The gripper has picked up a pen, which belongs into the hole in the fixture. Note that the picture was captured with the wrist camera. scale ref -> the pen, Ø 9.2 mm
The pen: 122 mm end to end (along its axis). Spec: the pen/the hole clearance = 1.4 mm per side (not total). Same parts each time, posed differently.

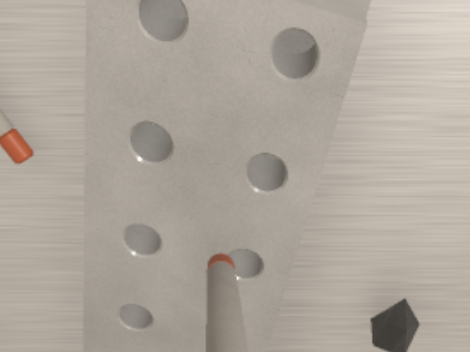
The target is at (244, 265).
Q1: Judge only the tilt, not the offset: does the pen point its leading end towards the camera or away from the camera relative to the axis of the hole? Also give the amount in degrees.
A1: Away, 23°

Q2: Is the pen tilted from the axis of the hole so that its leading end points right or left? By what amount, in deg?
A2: Left, 5°

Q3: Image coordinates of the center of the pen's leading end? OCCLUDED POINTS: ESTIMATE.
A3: (220, 266)

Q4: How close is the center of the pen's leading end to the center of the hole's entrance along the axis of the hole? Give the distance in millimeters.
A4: 2 mm

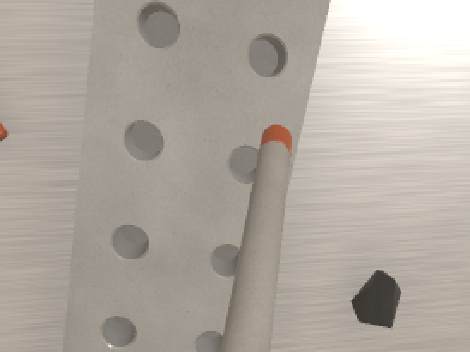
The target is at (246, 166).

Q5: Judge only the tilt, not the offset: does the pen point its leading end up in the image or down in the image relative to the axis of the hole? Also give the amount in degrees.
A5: Up, 18°

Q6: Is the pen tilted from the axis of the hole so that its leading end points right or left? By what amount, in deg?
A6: Right, 10°

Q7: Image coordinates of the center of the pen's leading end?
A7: (277, 138)

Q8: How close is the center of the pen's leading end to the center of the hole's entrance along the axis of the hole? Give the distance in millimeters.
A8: Hard to tell from nearly end-on: about 5 to 27 mm. A side view would help.

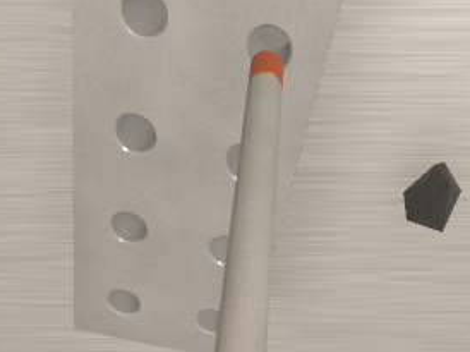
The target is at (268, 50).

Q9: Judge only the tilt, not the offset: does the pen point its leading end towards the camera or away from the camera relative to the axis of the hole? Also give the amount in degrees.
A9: Towards, 10°

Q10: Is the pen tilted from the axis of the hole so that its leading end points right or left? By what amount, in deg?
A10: Left, 4°

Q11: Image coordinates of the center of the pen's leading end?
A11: (267, 65)

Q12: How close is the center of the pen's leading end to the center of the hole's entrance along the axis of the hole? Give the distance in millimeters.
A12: 7 mm

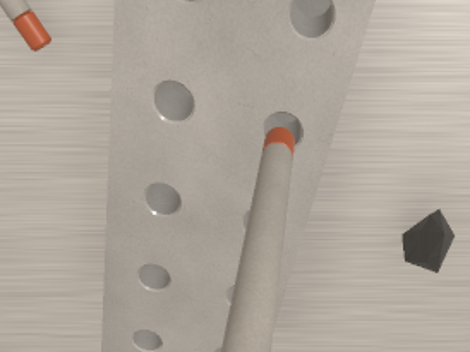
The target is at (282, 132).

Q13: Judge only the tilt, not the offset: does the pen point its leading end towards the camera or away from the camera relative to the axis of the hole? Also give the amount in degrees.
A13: 0°

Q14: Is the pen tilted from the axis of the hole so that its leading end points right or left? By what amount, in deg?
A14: 0°

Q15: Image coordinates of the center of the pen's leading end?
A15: (279, 140)

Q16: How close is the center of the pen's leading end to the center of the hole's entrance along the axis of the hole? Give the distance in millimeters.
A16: 10 mm

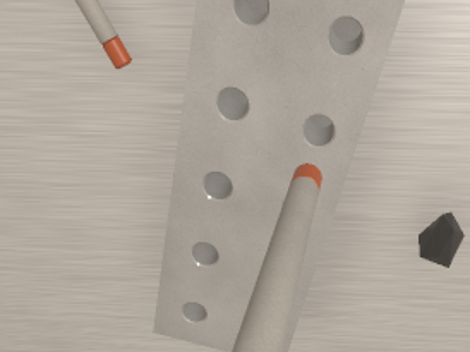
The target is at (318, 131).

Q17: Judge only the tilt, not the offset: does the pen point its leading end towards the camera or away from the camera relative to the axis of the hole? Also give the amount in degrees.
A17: Away, 2°

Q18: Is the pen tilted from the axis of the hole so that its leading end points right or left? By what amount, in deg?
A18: Right, 2°

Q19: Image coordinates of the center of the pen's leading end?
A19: (308, 176)

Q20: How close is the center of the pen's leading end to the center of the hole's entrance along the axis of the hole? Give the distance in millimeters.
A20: 55 mm

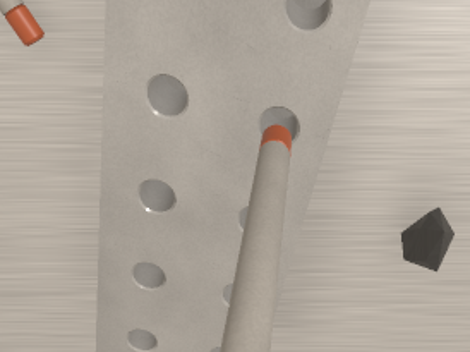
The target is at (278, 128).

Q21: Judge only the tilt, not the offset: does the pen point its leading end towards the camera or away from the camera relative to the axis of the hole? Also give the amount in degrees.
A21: 0°

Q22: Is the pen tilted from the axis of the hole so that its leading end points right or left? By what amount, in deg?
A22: 0°

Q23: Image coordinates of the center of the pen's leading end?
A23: (277, 138)

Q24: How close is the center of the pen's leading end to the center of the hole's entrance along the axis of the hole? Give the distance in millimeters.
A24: 8 mm
